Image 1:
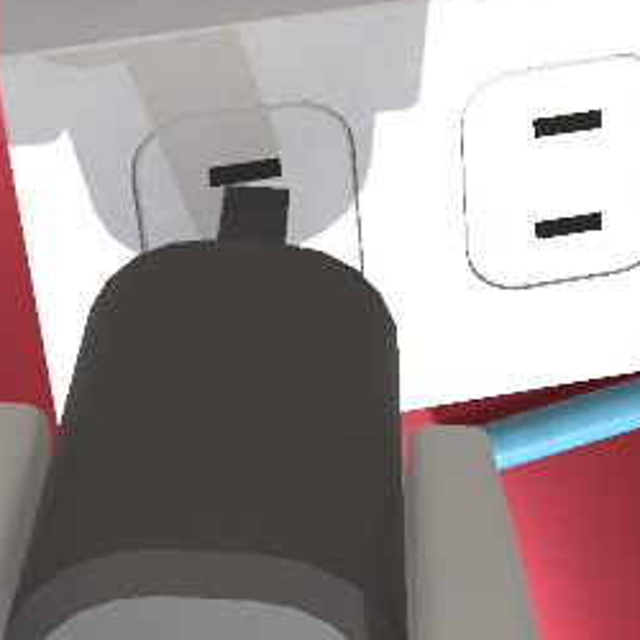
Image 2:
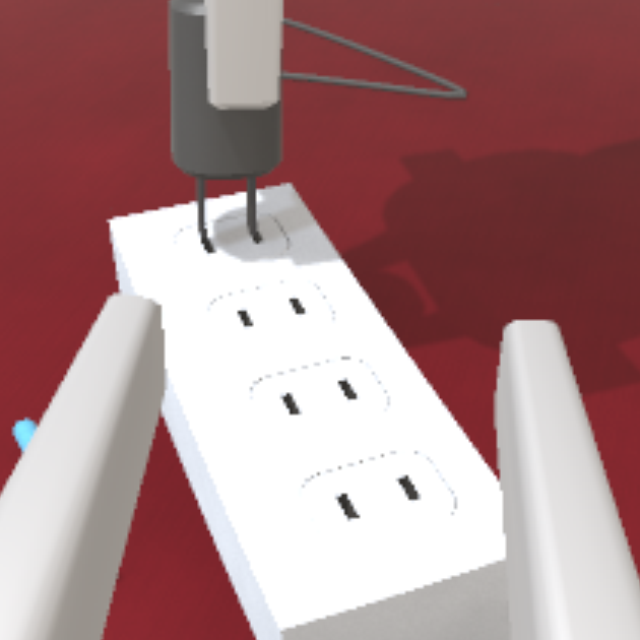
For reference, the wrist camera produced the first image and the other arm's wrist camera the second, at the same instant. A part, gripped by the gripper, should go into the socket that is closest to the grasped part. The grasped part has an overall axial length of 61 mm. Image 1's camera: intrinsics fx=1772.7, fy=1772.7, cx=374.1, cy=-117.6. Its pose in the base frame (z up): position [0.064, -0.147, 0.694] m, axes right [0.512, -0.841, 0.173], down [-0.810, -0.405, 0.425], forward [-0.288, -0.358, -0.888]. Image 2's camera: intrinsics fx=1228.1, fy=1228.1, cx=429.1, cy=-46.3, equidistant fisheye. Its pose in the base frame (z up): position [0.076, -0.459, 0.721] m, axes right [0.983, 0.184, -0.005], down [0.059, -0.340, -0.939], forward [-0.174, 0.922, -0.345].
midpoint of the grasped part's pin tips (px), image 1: [254, 248]
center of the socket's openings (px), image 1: [251, 224]
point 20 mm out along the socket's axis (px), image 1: [275, 357]
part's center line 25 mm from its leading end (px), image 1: [237, 402]
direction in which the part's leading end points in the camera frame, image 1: [0.00, -0.34, 0.94]
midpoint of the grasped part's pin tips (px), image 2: [227, 233]
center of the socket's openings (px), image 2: [232, 240]
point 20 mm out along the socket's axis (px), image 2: [225, 173]
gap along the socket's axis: 2 mm
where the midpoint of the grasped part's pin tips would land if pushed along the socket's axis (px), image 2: [228, 241]
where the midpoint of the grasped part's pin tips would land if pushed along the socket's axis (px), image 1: [252, 233]

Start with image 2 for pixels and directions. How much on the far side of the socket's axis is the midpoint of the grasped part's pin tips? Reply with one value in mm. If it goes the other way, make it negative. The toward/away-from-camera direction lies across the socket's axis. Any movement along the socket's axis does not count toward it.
0

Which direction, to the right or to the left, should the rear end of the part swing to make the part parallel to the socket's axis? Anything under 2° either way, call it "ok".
left

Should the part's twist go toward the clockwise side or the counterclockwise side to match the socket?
counterclockwise

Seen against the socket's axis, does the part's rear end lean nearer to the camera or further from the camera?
further

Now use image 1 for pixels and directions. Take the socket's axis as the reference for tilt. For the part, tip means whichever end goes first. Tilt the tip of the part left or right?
Left

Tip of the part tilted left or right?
Right

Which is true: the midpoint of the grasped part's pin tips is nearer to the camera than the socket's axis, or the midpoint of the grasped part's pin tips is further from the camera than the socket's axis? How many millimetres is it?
further, 1 mm

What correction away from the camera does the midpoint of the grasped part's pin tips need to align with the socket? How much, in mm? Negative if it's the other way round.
-1
